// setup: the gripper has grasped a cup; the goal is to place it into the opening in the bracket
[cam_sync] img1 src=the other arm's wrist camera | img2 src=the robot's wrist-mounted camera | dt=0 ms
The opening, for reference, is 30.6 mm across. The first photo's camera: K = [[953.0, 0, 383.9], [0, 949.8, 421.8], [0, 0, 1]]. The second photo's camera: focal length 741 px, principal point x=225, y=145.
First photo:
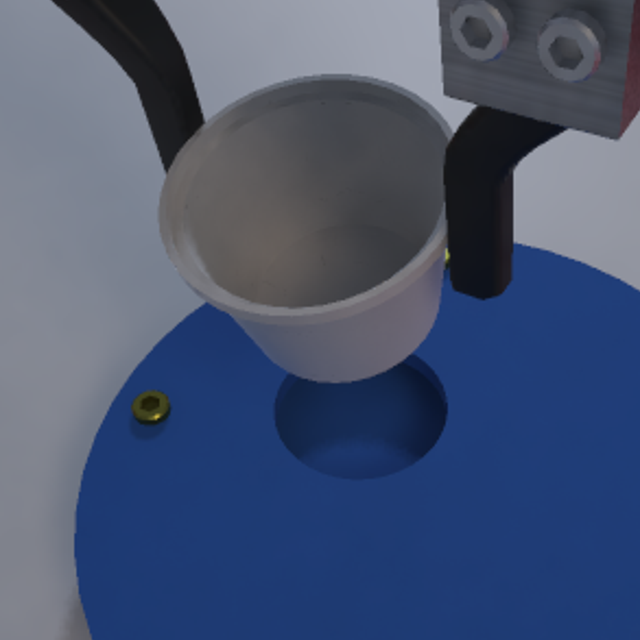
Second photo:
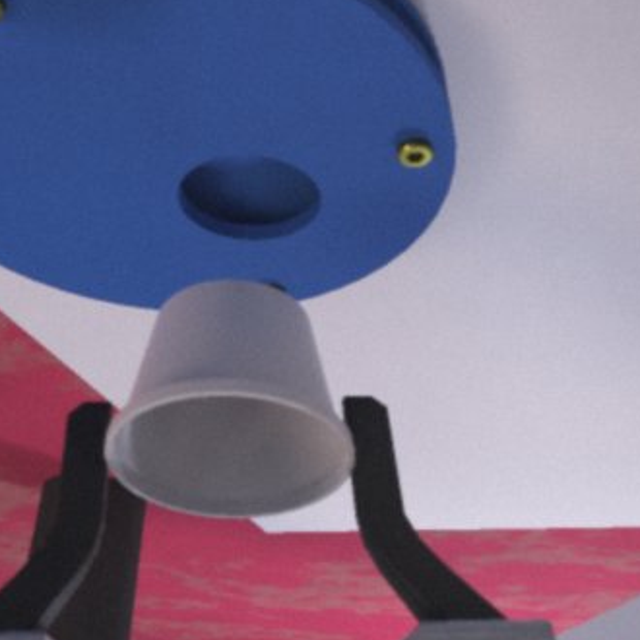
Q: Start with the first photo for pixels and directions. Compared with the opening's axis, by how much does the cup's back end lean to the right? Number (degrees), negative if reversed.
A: -8

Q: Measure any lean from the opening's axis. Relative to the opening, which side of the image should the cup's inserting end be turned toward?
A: Left

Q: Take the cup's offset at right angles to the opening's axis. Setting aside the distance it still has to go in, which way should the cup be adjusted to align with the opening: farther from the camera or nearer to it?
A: Farther

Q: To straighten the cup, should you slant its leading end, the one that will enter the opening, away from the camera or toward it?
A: toward

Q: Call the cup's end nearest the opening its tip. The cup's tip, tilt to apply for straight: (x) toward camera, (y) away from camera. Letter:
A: x
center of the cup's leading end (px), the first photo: x=344, y=299
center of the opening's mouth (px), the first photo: x=360, y=406
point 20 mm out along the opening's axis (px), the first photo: x=355, y=331
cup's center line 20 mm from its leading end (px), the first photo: x=316, y=209
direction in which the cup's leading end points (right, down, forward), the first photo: [0.14, 0.46, 0.88]
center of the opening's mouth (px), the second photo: x=248, y=200
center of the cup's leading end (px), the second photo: x=233, y=331
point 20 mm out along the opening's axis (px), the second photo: x=244, y=284
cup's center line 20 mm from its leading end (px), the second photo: x=229, y=434
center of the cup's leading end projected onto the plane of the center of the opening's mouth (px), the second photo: x=242, y=188
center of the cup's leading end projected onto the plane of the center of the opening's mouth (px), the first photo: x=354, y=426

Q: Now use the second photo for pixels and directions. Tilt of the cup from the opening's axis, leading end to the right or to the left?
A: left
